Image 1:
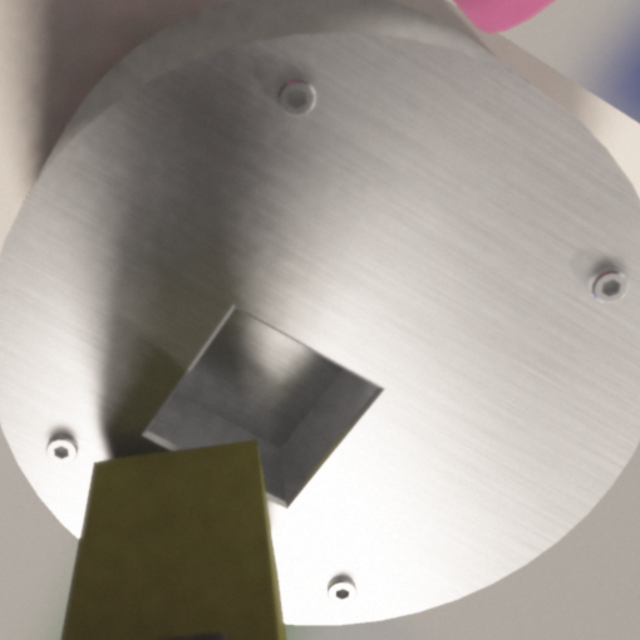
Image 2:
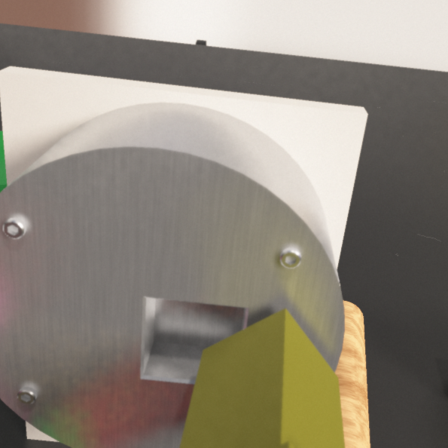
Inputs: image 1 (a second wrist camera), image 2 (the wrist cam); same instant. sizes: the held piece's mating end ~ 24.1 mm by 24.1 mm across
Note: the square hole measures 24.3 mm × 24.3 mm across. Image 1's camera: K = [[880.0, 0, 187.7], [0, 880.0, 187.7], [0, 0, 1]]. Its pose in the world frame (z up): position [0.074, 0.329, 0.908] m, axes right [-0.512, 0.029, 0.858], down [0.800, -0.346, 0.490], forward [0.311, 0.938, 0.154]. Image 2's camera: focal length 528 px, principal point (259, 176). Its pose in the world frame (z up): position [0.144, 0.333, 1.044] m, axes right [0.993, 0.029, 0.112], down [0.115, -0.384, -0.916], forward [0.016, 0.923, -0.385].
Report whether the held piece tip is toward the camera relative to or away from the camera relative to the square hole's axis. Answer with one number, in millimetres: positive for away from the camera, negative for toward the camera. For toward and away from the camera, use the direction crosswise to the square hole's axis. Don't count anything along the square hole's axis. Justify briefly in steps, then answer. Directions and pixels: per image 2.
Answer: Image 2: tip at (270, 362), square hole at (192, 344)
Image 1: tip at (188, 515), square hole at (261, 412)
Let g be the gap along the axis, d the offset away from image 2's camera, and s the offset to the right in image 2
s ≈ 19.8 mm
In image 2 it looks 0.8 mm out along the axis: 0.66 g + 0.75 d - 0.08 s = 0.8
In image 1 it looks 14.4 mm out along the axis: 0.58 g - 0.47 d + 0.67 s = 14.4
Solving: g = 2.6 mm, d = 0.9 mm
Final answer: 0.9
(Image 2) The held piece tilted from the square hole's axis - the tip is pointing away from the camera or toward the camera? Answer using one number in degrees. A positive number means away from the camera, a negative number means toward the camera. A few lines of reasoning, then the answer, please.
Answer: If it were straight, the held piece would be seen about 42° from end-on
It's seen about 42° from end-on
Its back end leans 42 - 42 = 0°
Final answer: 0
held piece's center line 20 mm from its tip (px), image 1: (186, 620)
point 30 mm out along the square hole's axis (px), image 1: (273, 568)
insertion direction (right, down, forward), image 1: [0.03, -0.35, 0.93]
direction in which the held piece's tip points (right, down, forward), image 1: [0.01, -0.32, 0.95]
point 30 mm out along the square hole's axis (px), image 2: (172, 447)
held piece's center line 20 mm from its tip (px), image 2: (266, 428)
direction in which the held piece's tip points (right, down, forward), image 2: [0.07, -0.38, 0.92]
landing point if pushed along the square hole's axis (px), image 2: (270, 354)
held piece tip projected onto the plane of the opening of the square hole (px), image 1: (188, 503)
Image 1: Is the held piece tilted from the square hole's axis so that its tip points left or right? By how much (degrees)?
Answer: left, 1 degree
